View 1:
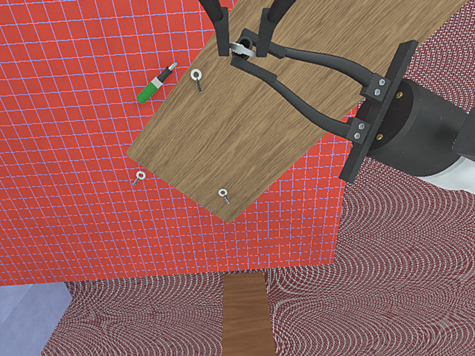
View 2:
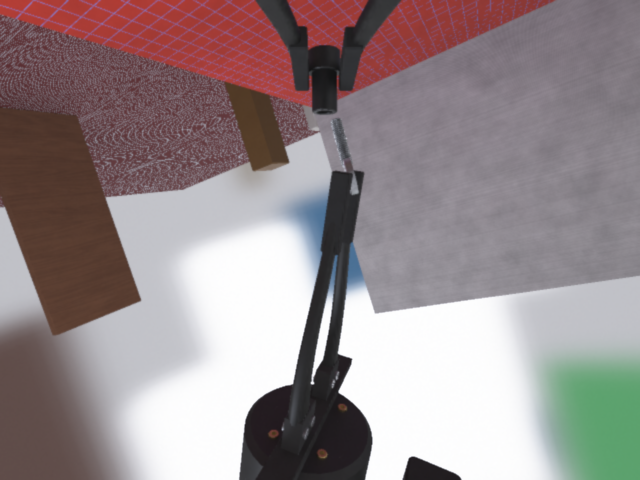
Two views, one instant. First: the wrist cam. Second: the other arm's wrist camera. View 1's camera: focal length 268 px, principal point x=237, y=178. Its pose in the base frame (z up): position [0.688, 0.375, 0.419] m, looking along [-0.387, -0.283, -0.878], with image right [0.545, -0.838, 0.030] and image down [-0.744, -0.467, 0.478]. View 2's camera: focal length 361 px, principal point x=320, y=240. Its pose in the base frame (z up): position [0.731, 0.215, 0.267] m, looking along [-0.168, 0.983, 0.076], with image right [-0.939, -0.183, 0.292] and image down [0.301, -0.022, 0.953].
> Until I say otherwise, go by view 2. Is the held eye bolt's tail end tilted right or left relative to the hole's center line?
right
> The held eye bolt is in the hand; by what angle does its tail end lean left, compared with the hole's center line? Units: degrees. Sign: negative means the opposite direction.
-13
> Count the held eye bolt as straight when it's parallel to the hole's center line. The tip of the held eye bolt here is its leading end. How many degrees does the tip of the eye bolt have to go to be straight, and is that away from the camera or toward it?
13°, toward the camera
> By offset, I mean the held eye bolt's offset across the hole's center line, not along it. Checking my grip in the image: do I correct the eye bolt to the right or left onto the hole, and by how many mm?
Left, 5 mm
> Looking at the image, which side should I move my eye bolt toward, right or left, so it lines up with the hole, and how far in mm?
Left, 5 mm
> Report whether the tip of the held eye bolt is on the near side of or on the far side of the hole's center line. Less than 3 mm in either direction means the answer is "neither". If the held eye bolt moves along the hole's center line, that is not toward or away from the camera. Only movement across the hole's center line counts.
far side
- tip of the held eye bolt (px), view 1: x=233, y=46
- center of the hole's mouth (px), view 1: x=244, y=44
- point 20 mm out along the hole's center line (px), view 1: x=249, y=34
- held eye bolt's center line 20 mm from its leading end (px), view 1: x=240, y=49
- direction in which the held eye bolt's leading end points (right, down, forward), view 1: [-0.22, -0.49, 0.84]
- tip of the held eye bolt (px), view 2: x=335, y=120
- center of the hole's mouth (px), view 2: x=324, y=112
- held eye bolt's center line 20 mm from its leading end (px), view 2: x=347, y=163
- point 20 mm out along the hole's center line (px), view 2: x=325, y=161
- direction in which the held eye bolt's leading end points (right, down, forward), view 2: [-0.24, -0.96, 0.11]
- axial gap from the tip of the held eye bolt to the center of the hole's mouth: 2 mm
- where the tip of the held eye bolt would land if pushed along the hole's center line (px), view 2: x=335, y=115
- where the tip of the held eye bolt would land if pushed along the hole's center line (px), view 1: x=232, y=47
